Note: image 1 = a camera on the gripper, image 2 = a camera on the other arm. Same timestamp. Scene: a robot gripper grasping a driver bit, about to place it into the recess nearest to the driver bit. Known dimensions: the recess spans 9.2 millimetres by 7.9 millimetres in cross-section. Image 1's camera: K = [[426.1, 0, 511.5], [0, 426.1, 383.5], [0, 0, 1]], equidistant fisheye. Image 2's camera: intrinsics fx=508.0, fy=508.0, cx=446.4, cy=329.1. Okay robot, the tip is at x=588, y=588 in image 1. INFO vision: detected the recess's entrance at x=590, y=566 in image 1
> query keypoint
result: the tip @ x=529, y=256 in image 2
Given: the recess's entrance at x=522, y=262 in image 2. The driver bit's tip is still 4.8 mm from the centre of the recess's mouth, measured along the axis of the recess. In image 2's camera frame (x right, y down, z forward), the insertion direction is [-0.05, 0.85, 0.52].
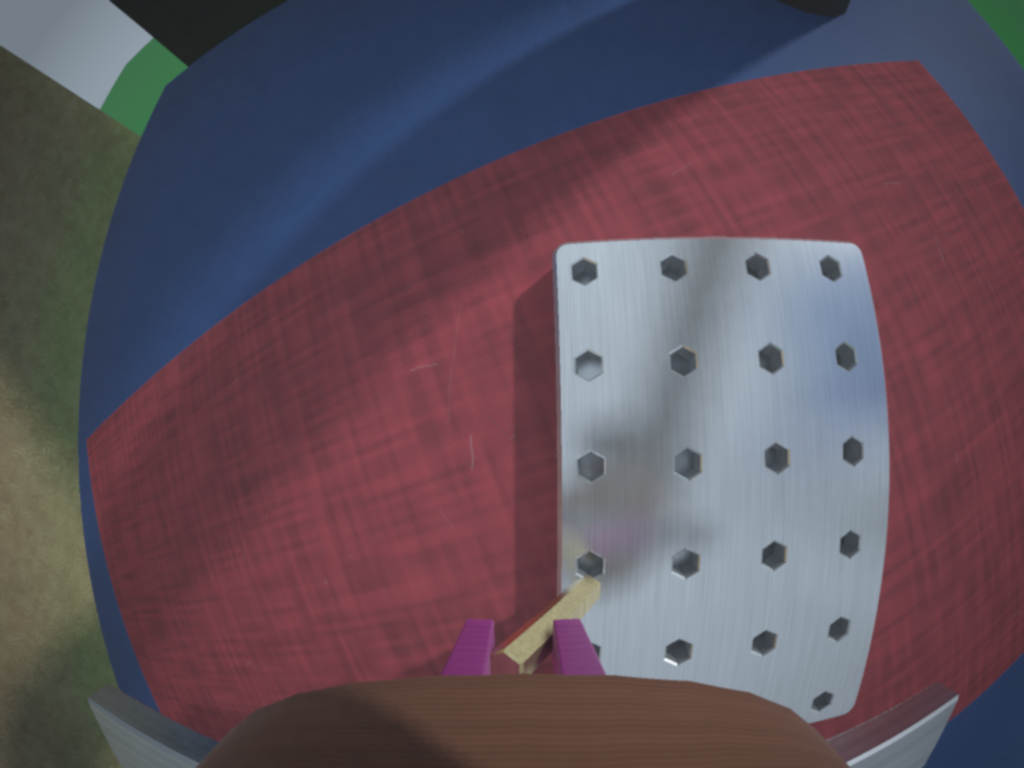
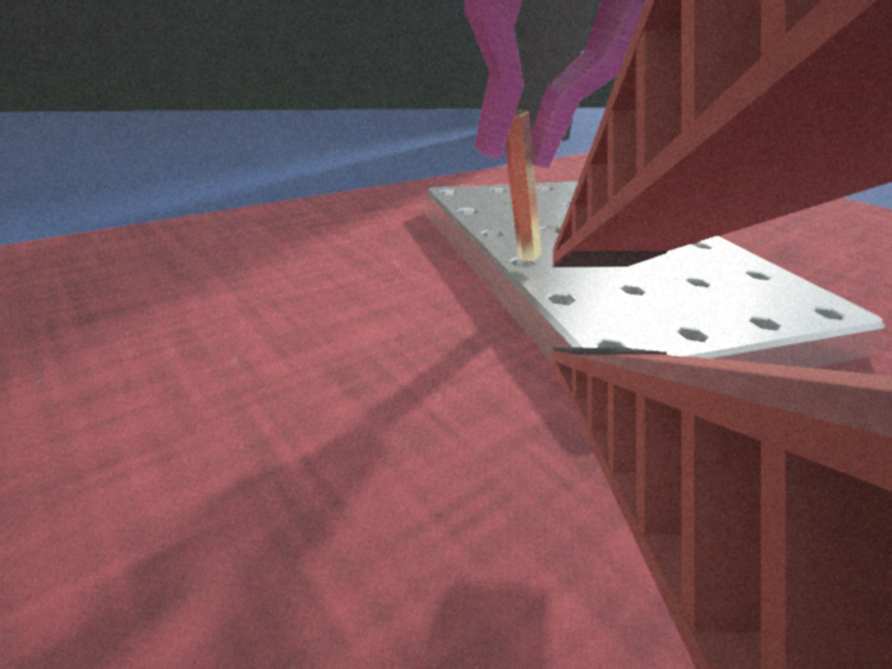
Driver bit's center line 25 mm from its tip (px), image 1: x=556, y=619
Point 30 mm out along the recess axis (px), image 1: x=584, y=601
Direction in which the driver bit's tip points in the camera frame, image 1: [0.46, 0.12, 0.88]
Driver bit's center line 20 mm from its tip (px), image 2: x=524, y=206
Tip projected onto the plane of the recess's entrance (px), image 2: x=528, y=267
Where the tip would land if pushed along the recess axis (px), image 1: x=589, y=582

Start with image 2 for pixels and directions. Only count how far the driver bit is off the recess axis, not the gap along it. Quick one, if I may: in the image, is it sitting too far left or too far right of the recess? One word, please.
right

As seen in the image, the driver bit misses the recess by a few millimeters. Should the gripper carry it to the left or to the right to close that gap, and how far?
To the left, 2.5 mm

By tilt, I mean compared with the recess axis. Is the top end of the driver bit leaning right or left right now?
Left

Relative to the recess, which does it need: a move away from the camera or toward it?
away

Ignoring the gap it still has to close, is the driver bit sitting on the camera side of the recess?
Yes

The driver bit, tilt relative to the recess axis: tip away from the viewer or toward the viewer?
Away

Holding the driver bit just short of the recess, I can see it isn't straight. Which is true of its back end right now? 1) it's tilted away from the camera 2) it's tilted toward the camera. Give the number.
2

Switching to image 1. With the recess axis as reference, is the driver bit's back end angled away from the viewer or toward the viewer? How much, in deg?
Away, 2.0 degrees

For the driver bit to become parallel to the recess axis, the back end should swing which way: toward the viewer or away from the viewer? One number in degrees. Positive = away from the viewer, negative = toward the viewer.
-2.0

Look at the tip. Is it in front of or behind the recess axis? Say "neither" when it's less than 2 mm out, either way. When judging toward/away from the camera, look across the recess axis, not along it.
Behind

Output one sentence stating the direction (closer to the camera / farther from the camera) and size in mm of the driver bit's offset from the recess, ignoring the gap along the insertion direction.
The driver bit is 5.4 mm farther from the camera.
